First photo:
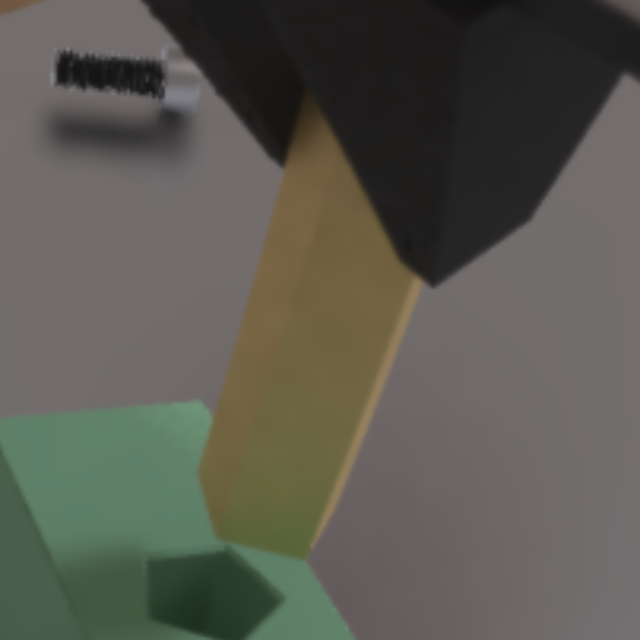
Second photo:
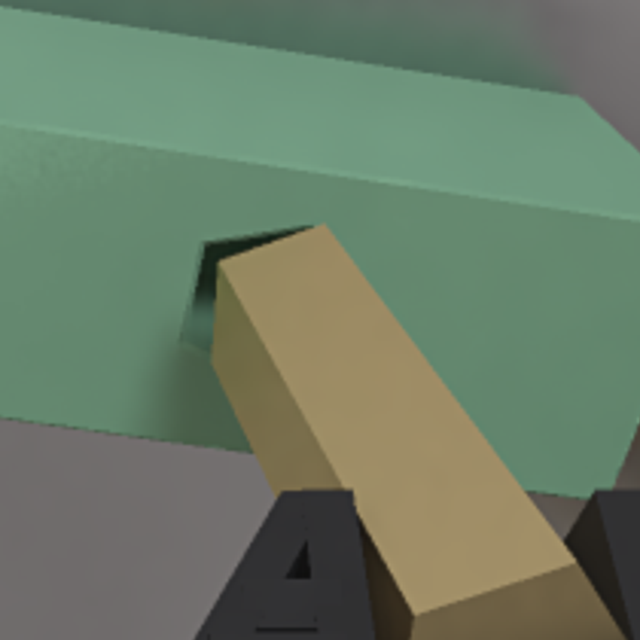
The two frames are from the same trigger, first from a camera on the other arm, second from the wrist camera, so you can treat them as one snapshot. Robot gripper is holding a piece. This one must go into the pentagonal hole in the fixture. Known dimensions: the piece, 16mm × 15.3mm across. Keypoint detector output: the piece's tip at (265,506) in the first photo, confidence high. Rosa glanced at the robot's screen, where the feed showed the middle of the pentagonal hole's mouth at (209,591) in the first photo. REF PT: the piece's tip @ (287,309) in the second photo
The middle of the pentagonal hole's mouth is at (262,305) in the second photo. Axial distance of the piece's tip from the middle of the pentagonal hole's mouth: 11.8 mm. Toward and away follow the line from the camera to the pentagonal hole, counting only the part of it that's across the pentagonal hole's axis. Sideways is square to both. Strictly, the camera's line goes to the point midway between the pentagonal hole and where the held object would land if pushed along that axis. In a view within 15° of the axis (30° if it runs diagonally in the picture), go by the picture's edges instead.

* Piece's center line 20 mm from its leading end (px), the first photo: (313,366)

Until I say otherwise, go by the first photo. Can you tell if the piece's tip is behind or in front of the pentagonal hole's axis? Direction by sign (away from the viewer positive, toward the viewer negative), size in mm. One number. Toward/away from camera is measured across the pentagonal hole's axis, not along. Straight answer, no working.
2

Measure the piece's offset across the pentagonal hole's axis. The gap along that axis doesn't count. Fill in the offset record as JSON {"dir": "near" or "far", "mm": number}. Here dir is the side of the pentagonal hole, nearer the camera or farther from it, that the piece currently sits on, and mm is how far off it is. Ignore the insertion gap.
{"dir": "far", "mm": 2}

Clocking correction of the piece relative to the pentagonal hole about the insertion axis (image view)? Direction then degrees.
CW 8.8 deg
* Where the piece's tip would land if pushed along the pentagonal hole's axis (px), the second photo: (272,264)
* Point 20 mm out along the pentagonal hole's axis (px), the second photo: (288,390)
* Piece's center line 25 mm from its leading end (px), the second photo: (365,436)
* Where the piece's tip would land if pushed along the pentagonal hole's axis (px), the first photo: (243,586)

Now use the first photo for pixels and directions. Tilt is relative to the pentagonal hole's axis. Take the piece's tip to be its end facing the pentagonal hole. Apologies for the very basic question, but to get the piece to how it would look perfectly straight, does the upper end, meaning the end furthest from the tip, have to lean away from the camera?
Yes

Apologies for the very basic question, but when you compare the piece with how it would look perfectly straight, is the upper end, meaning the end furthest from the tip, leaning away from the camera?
No

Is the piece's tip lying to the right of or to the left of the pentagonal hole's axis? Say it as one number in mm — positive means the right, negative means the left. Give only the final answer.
4

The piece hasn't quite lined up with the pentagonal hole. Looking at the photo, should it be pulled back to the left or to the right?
It should be pulled back to the left.

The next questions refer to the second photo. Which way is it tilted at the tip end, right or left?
left
